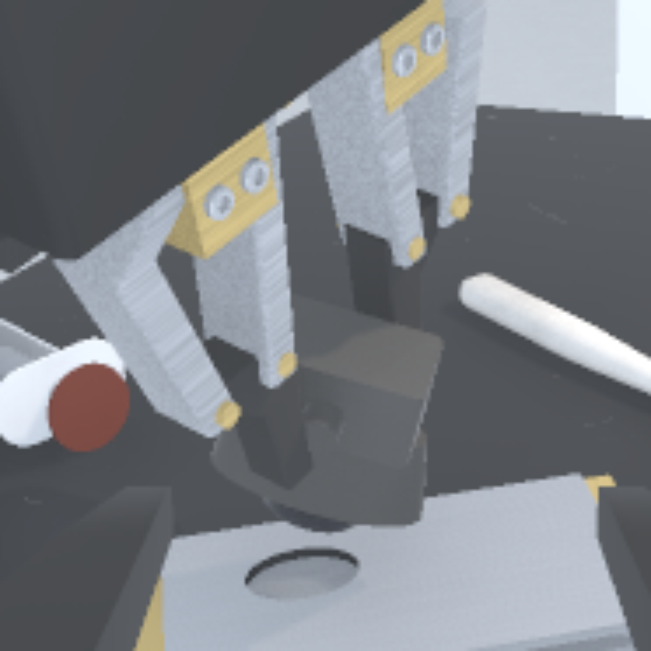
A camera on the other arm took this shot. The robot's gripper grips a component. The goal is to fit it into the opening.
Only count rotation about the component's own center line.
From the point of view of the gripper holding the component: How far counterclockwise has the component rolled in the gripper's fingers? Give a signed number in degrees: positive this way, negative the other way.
23
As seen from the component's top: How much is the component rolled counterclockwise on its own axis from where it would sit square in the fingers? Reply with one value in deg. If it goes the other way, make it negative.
23
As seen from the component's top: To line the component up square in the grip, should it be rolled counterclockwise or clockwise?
clockwise
